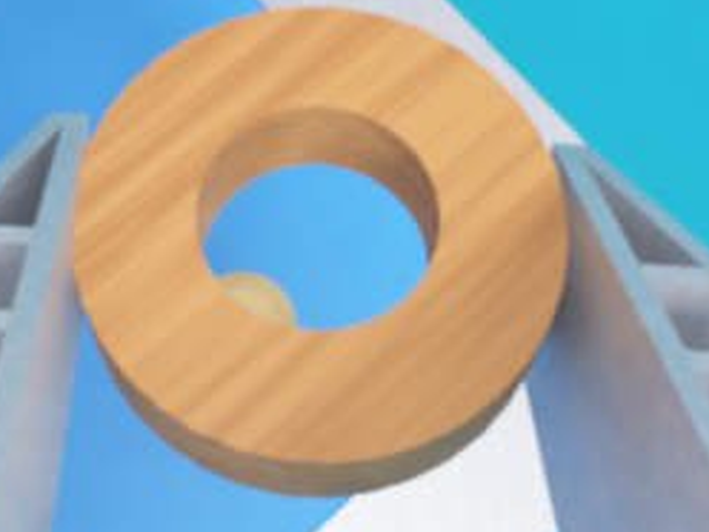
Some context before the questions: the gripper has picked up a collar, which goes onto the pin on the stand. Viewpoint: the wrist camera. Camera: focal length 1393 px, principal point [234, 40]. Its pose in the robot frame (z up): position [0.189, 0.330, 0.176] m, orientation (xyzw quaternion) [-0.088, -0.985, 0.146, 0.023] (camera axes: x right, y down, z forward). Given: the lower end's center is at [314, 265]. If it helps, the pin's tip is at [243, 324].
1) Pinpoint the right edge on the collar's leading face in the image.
[544, 262]

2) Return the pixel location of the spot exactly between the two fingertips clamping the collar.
[310, 231]

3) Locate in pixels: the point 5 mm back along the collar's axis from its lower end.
[316, 236]

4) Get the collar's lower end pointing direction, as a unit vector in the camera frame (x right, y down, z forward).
[0.03, 0.53, 0.85]

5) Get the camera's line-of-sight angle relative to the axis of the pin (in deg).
6

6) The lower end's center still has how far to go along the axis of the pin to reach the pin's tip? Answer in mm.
Can't tell exactly from nearly end-on: roughly 43 to 59 mm. A side view would help.

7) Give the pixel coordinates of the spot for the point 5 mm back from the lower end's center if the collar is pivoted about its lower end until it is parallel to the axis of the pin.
[320, 255]

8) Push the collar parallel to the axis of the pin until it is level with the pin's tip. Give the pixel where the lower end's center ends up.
[280, 328]

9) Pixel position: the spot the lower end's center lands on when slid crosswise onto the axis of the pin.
[259, 259]

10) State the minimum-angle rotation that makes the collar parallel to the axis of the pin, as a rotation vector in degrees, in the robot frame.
[-15, 0, 0]

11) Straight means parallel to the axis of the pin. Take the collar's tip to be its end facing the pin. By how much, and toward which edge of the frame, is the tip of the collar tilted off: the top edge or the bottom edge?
15° toward the bottom edge

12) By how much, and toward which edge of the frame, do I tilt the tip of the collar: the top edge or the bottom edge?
15° toward the top edge

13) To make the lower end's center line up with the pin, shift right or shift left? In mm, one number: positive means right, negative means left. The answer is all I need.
-4

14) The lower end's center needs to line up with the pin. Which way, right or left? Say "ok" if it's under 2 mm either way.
left

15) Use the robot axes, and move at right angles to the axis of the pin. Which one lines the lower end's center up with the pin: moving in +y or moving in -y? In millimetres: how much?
1 mm -y

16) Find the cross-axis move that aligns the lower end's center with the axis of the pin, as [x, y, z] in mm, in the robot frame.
[3.7, -1.1, 0.0]
